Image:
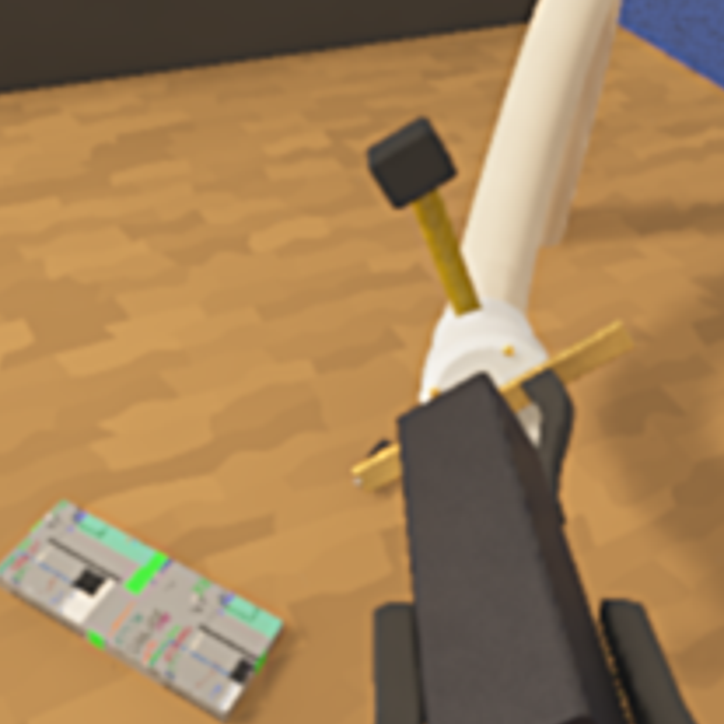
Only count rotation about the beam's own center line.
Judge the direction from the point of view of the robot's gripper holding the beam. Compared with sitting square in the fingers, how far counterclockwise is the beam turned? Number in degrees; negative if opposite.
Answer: 32
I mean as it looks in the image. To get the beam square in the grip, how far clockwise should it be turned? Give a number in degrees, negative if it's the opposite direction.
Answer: 32
